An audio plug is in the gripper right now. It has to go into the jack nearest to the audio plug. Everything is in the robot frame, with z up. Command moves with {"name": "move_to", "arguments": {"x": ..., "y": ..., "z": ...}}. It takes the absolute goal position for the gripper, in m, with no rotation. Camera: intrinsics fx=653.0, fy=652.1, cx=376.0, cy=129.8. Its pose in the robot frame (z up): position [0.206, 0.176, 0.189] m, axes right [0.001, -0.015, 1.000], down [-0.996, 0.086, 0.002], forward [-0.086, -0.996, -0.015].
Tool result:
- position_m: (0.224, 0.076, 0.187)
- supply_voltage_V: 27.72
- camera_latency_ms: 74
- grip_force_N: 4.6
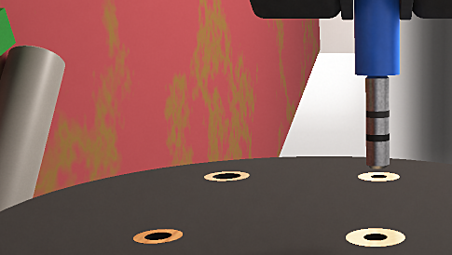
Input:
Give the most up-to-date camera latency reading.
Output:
74 ms
